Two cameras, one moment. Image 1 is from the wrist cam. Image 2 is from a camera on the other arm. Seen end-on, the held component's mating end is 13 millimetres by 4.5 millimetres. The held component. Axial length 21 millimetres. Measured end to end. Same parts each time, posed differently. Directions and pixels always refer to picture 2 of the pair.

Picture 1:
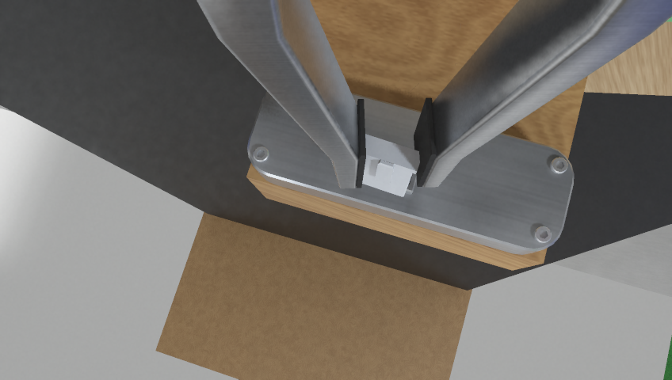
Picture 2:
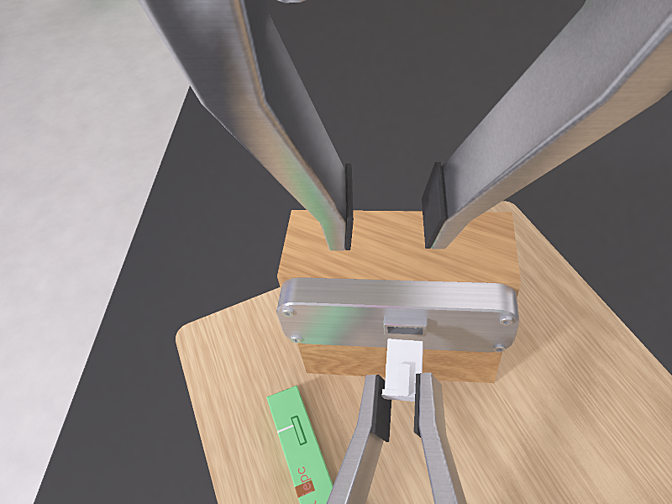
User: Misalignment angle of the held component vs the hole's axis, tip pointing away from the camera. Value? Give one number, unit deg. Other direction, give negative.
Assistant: -8
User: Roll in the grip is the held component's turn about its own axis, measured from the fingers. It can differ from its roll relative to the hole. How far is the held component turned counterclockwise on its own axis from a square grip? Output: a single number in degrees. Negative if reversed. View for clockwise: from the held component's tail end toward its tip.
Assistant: -21
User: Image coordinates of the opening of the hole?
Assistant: (405, 330)
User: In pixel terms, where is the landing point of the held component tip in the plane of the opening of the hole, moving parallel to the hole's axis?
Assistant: (405, 323)

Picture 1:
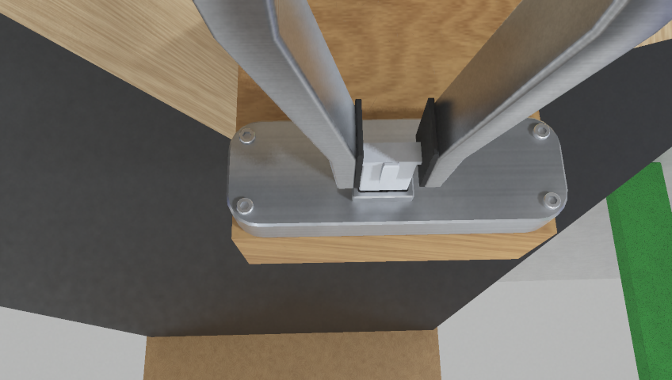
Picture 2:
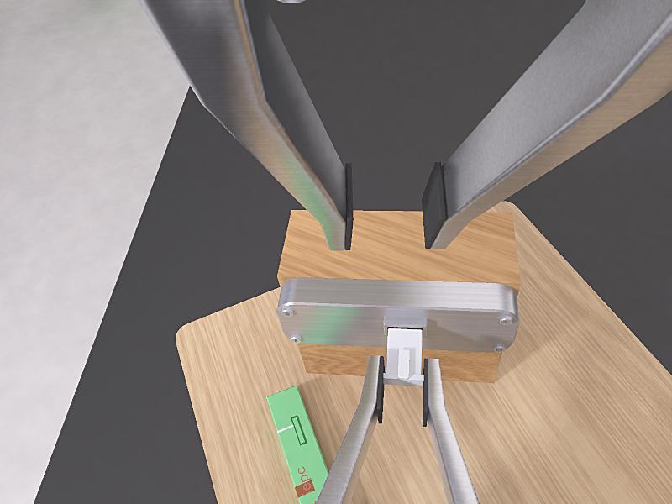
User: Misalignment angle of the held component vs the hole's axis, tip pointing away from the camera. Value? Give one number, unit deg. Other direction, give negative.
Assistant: 0
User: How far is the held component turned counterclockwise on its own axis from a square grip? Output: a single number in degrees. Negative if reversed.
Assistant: 0
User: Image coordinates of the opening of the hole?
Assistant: (405, 330)
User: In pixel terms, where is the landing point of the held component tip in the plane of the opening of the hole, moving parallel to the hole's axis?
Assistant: (405, 330)

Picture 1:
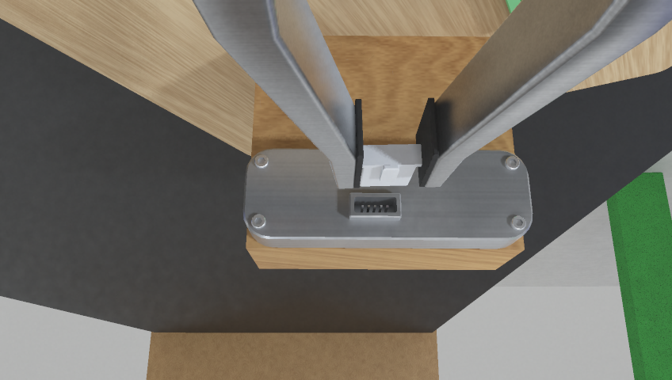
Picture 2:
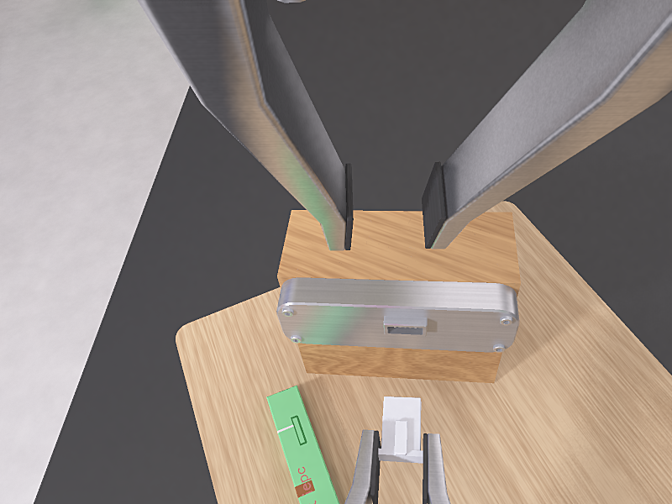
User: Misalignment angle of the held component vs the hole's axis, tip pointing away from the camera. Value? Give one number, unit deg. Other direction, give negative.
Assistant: 5
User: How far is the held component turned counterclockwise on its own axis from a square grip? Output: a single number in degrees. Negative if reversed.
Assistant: 0
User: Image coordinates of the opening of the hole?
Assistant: (405, 330)
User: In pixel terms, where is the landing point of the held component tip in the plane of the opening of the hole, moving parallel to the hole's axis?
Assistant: (405, 328)
